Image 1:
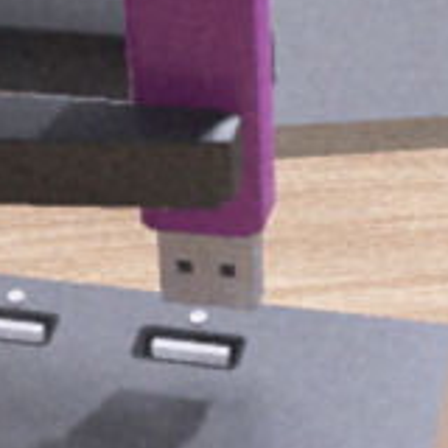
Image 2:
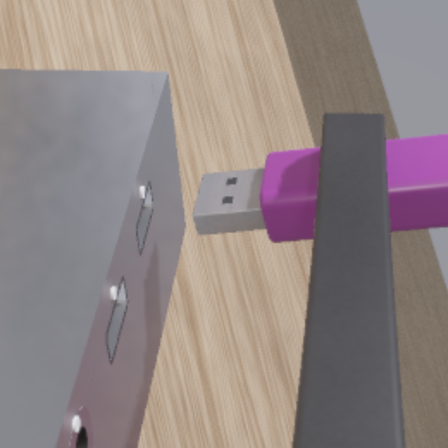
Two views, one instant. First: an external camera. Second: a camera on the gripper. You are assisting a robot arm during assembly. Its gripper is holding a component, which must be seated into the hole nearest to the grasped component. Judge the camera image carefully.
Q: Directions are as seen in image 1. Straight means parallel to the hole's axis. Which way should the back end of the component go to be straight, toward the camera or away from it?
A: Toward the camera, by 9°.
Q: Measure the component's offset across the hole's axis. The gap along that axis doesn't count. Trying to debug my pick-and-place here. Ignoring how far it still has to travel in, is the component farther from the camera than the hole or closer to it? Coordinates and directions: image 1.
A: Closer
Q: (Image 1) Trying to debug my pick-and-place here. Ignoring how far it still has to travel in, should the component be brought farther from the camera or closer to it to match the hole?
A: Farther
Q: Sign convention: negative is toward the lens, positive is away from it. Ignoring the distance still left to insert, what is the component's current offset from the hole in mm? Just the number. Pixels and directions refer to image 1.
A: -0.8
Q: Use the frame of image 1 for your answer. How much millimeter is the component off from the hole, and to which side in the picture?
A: 3.5 mm to the right
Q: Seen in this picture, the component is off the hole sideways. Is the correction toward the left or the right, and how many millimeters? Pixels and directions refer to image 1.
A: Toward the left, 3.5 mm
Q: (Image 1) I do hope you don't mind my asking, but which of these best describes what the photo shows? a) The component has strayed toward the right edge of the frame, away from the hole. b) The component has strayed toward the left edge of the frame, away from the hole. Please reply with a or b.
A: a
